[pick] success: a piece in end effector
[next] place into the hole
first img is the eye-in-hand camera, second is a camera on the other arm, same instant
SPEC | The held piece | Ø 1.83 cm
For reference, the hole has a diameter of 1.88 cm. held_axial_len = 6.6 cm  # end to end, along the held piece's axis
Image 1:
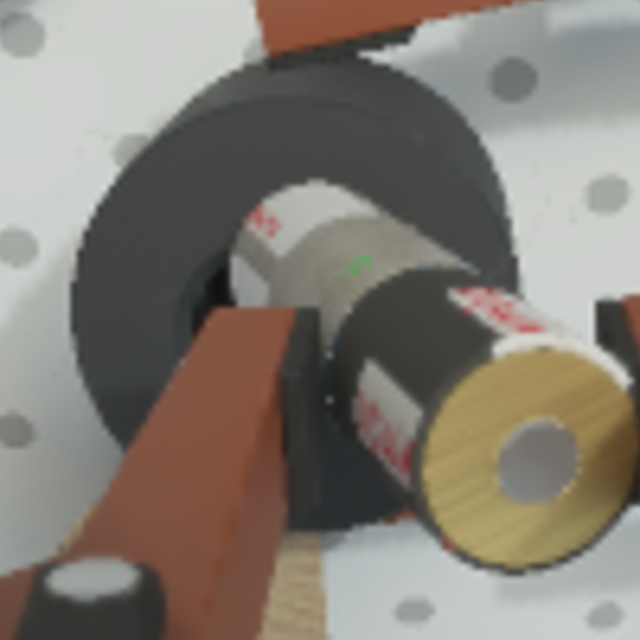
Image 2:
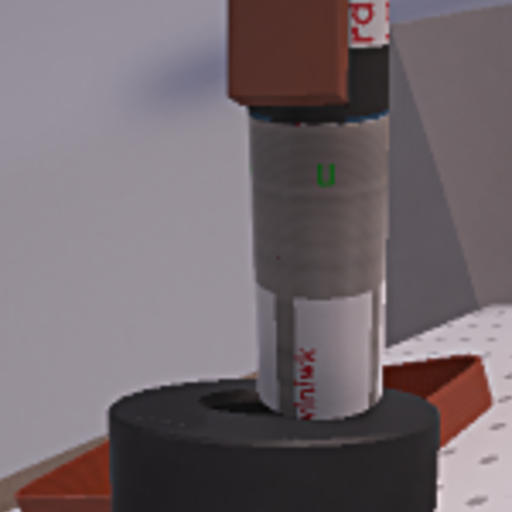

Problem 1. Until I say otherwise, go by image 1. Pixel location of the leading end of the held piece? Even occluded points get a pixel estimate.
(313, 266)
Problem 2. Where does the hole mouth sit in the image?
(271, 337)
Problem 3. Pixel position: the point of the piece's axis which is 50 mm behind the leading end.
(465, 399)
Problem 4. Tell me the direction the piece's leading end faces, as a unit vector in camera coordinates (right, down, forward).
[-0.35, -0.13, 0.93]
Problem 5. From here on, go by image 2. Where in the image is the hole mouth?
(269, 400)
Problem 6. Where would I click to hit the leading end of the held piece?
(320, 390)
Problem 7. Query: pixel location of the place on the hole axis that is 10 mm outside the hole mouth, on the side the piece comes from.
(269, 336)
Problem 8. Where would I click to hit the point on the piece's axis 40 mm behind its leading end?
(318, 121)
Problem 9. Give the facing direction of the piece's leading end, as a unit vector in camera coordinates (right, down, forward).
[0.03, 0.85, 0.52]
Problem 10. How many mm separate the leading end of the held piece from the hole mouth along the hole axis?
2.8 mm
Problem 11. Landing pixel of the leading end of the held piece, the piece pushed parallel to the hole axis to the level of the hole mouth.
(319, 409)
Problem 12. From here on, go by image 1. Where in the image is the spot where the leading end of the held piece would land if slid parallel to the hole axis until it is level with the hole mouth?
(315, 260)
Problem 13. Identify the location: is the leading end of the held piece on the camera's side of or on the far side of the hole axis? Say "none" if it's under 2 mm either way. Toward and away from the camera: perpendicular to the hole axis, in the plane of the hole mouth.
camera's side
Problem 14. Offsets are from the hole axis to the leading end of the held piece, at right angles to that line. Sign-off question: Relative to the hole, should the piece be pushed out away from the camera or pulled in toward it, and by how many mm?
Out away from the camera, 9.9 mm
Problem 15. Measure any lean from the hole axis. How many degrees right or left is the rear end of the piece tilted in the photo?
16.7° right.
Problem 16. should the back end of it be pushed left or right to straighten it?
left
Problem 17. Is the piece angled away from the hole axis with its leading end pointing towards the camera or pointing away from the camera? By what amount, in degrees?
away, 7.7°
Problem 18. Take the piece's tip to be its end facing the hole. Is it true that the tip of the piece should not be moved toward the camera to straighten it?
No
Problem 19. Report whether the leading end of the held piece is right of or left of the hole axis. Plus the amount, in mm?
right, 2.0 mm
